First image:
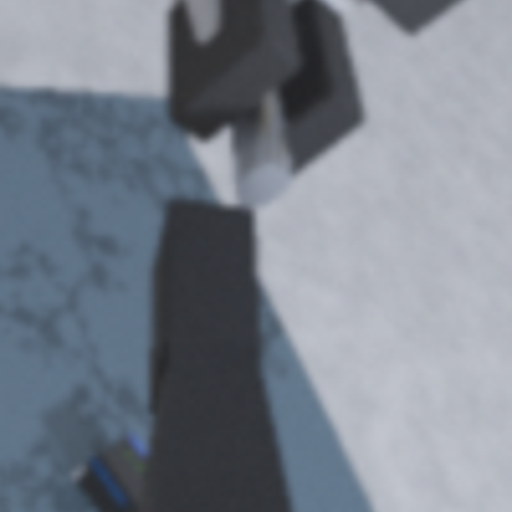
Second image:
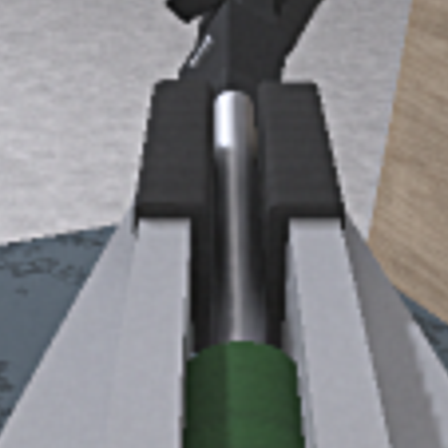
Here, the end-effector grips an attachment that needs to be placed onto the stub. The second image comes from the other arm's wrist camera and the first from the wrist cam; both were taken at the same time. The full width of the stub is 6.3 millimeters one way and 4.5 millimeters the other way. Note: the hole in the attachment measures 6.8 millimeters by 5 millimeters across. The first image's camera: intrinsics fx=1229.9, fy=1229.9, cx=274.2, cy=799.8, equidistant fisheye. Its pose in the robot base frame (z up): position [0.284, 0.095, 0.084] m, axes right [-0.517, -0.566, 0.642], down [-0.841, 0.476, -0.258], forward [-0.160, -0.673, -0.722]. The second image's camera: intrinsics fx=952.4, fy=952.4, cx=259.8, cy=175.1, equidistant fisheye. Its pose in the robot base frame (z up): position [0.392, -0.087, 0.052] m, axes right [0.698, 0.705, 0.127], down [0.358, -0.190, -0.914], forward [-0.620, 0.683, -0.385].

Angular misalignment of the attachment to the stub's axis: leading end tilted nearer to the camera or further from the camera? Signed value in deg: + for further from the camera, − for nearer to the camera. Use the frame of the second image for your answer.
-2
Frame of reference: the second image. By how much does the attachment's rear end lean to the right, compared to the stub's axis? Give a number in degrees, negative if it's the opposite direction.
1
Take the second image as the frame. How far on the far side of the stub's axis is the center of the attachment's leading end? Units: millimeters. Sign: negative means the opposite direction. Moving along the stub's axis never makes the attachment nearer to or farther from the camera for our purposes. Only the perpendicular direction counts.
9.2
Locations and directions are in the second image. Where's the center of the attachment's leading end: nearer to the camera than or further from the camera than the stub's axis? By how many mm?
further, 9.2 mm
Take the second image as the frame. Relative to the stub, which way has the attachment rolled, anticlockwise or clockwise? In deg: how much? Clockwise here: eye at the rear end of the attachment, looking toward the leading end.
anticlockwise, 32°
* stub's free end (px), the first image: (263, 186)
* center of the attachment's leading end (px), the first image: (202, 238)
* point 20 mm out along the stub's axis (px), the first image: (277, 314)
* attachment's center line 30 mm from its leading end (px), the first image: (205, 447)
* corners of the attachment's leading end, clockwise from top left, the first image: (169, 193), (257, 206), (234, 281), (151, 270)
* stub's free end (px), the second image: (233, 116)
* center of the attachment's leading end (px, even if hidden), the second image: (231, 184)
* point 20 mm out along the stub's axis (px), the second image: (232, 52)
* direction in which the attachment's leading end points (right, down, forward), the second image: [0.02, 0.46, -0.89]
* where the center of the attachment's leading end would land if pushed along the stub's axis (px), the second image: (231, 186)
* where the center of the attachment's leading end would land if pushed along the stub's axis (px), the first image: (202, 237)
